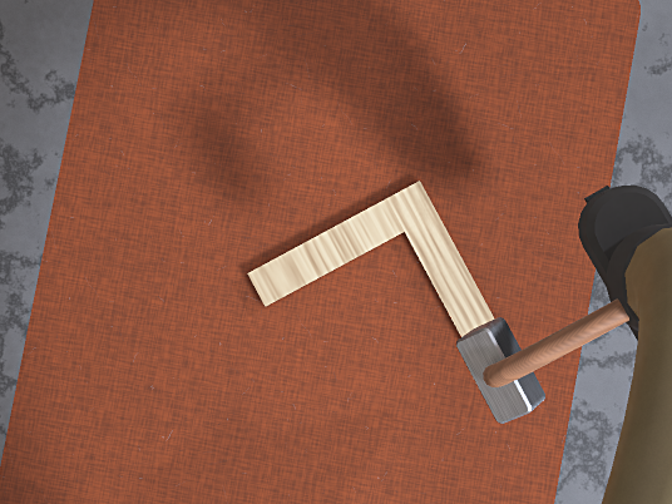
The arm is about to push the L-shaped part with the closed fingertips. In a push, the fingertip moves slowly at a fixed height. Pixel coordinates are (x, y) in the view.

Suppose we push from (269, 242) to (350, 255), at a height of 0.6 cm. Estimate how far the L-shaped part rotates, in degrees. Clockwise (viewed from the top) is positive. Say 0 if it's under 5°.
-10
